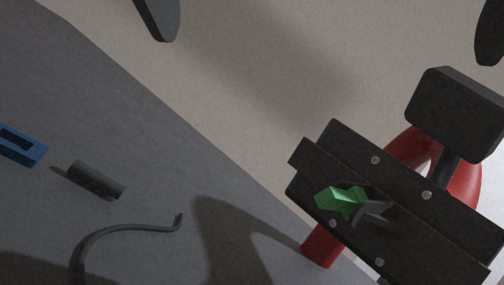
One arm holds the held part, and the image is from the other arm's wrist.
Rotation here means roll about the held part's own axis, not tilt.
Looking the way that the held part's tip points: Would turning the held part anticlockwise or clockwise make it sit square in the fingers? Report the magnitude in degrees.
Clockwise, 26 degrees
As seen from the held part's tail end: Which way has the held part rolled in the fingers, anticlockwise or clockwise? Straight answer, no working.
Anticlockwise
